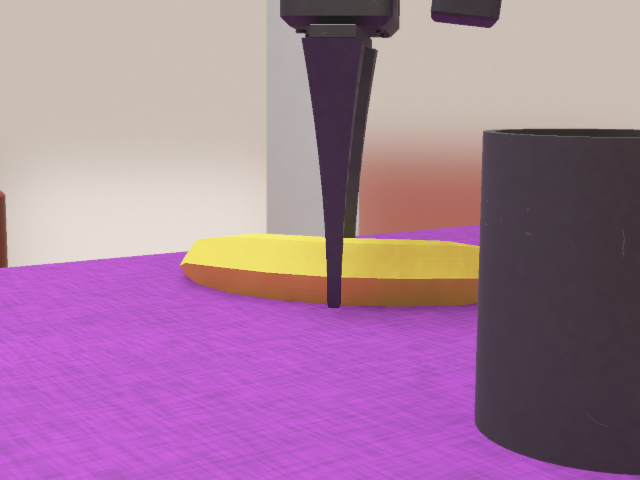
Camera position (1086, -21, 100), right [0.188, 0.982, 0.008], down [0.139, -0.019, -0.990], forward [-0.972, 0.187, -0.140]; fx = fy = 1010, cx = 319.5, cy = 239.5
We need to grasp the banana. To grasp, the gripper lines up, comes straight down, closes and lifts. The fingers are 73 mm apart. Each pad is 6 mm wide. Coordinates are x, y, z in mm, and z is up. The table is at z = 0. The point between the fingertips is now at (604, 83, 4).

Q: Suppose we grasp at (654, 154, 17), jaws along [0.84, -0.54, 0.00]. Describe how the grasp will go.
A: The fingers miss it, and close on air.
